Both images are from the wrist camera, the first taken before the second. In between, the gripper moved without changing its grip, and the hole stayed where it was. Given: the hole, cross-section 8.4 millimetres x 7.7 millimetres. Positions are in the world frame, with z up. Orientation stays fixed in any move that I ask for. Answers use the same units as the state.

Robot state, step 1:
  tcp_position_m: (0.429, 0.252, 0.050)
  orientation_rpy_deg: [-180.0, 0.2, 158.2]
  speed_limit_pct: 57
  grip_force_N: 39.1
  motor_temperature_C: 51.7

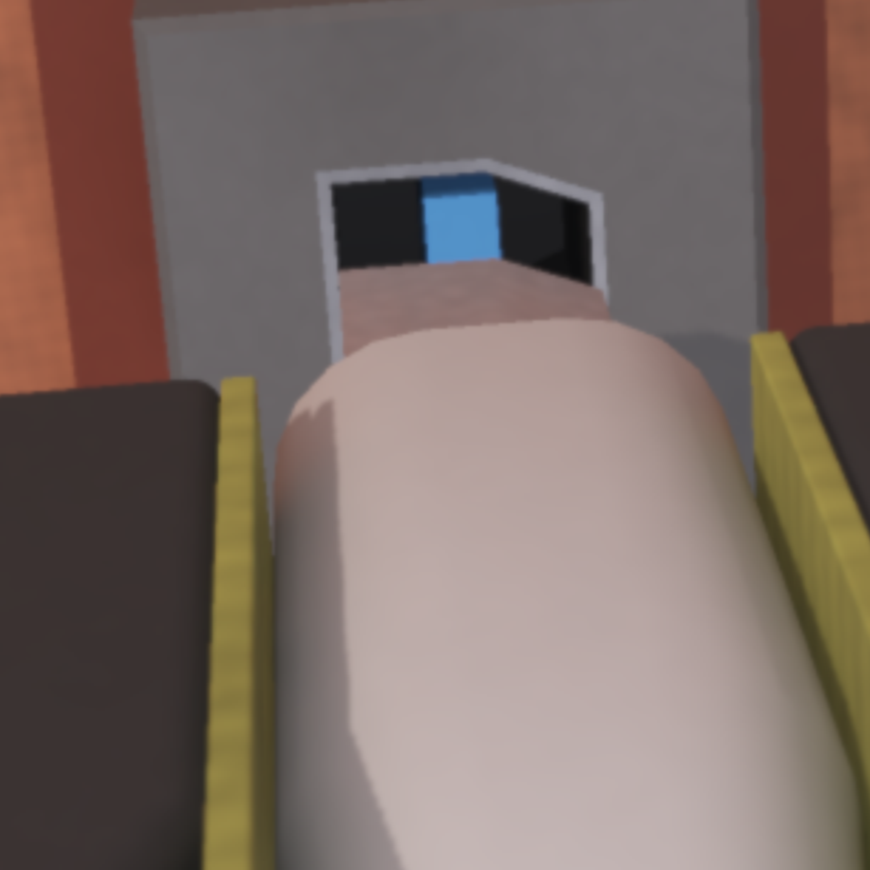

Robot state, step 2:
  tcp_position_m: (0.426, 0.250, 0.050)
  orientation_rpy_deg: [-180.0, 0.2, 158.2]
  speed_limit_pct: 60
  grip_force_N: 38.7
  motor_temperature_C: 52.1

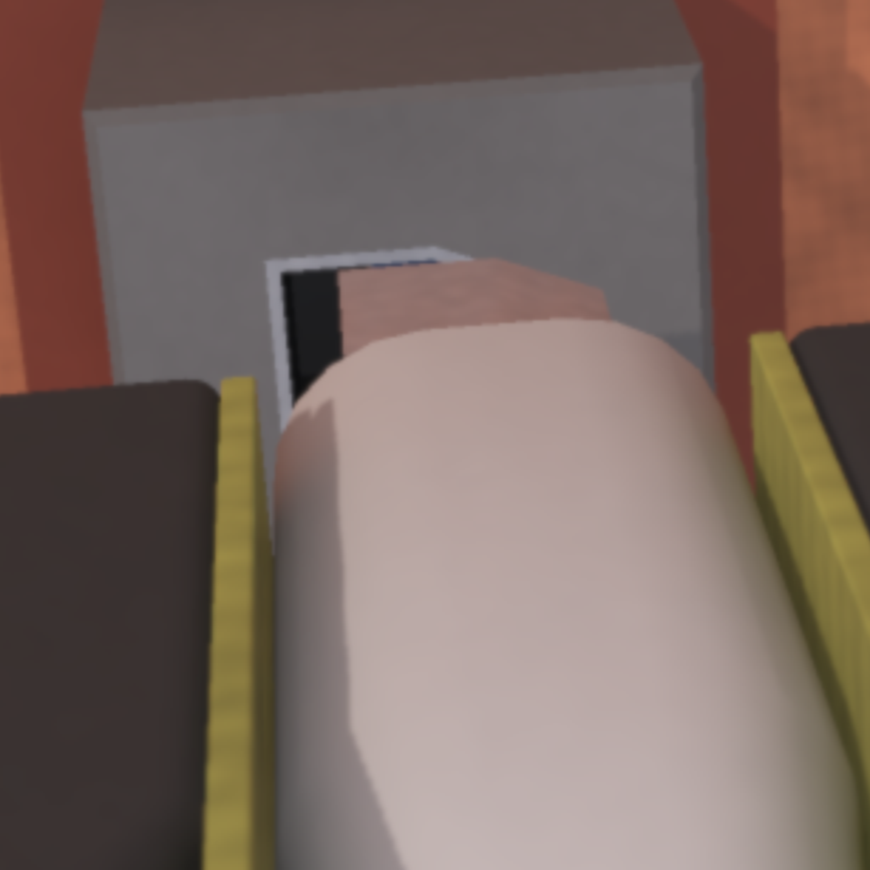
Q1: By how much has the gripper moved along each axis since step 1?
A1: (-0.003, -0.002, 0.000)
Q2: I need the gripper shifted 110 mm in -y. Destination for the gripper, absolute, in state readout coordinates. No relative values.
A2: (0.426, 0.140, 0.050)
